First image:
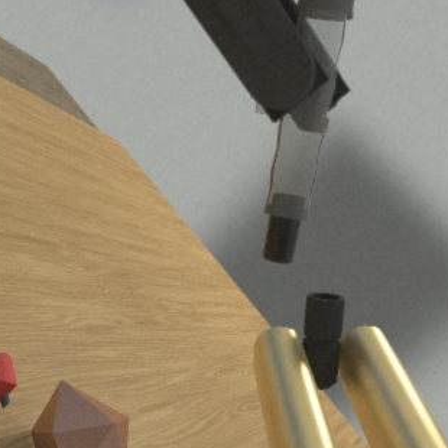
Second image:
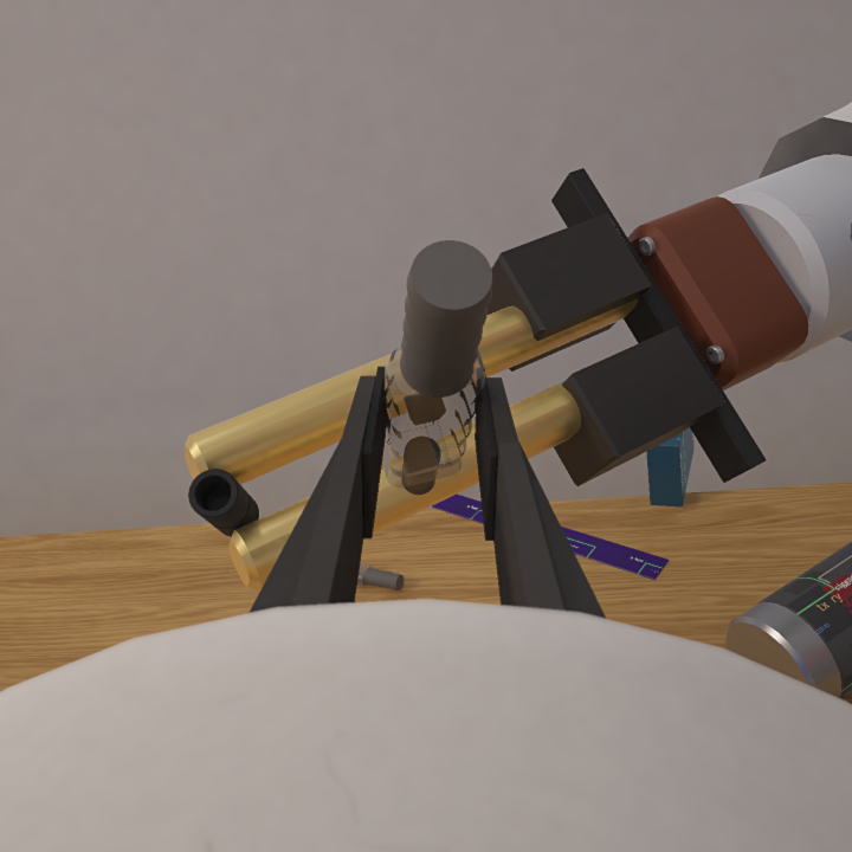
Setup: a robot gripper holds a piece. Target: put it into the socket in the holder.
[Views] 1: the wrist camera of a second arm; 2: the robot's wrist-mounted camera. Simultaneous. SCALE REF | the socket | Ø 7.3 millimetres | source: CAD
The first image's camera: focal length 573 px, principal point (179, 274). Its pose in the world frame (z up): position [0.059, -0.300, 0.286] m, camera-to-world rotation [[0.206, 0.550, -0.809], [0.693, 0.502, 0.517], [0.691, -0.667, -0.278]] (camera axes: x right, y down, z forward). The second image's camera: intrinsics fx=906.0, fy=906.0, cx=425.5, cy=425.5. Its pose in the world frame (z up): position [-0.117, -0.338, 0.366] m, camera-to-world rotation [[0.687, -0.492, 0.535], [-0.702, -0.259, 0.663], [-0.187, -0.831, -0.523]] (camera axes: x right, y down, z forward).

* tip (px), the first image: (277, 258)
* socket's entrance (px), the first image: (326, 296)
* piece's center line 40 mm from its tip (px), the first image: (316, 50)
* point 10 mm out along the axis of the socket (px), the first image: (329, 260)
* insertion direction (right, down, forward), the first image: [-0.04, 0.98, 0.19]
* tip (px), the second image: (418, 479)
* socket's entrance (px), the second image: (213, 492)
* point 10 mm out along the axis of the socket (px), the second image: (201, 481)
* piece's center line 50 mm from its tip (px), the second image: (439, 349)
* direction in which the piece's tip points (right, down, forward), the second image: [-0.07, 0.40, 0.91]
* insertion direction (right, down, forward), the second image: [0.00, 0.28, 0.96]
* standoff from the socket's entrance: 15.5 mm
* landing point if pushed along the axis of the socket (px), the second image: (418, 496)
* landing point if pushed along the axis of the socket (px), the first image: (271, 332)
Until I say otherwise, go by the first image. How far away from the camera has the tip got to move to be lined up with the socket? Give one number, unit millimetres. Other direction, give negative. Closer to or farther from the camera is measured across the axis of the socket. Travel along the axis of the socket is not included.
40.0
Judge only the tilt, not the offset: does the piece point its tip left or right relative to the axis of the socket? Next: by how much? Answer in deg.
left, 6°
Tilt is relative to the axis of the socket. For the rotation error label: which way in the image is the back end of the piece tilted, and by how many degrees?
Right, 6°
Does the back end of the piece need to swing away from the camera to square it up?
Yes
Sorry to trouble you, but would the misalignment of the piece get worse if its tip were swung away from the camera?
Yes
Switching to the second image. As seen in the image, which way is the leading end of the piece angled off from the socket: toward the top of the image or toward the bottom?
bottom
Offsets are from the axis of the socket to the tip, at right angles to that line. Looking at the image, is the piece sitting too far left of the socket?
No
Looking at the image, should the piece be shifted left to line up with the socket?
Yes
